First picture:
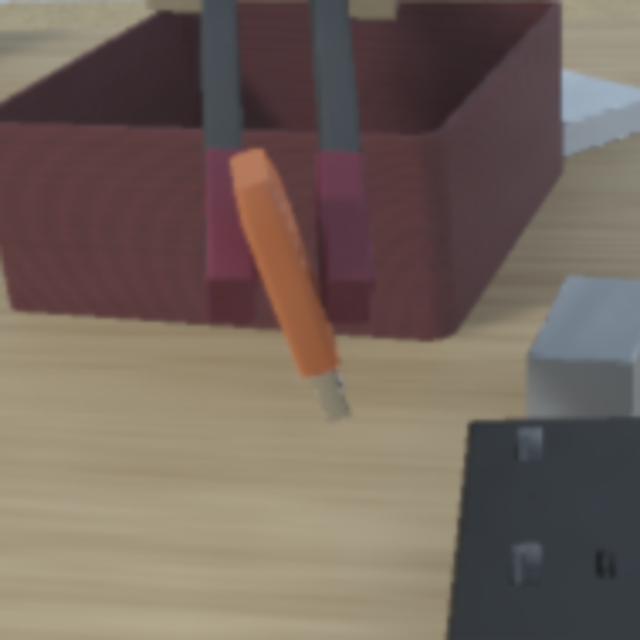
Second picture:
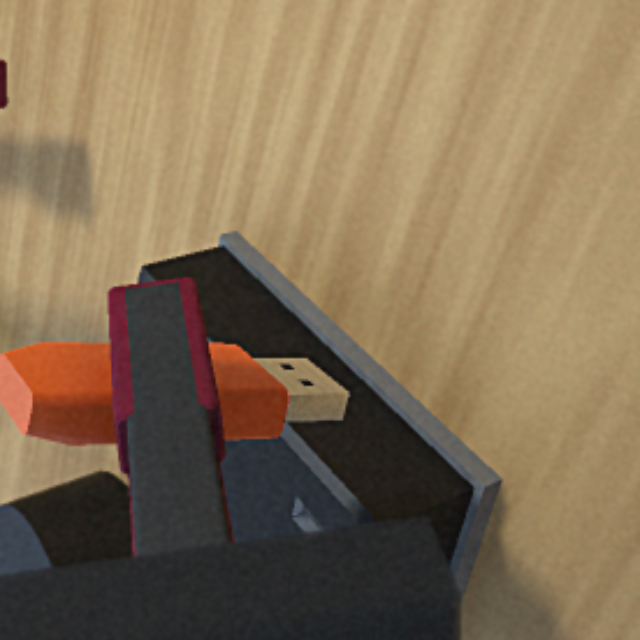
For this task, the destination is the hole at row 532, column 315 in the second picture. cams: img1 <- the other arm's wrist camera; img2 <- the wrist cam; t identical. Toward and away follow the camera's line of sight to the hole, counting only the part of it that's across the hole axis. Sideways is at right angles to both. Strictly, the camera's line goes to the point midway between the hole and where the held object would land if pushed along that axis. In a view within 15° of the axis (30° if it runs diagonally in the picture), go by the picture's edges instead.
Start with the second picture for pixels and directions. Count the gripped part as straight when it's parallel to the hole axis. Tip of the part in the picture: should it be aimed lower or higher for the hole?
higher
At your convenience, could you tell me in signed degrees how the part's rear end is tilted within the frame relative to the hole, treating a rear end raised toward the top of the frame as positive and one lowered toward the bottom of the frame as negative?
+14°
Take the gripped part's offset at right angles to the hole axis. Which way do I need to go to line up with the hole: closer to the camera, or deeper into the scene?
Deeper into the scene.
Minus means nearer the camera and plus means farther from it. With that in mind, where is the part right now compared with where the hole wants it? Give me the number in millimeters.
-30 mm
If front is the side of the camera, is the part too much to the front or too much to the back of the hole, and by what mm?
Too much to the front, 30 mm.
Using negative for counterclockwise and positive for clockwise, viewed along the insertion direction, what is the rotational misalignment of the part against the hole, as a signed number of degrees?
-12°
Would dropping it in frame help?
Yes
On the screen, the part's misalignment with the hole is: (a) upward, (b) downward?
(a) upward
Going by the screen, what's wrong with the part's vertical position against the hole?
It's high
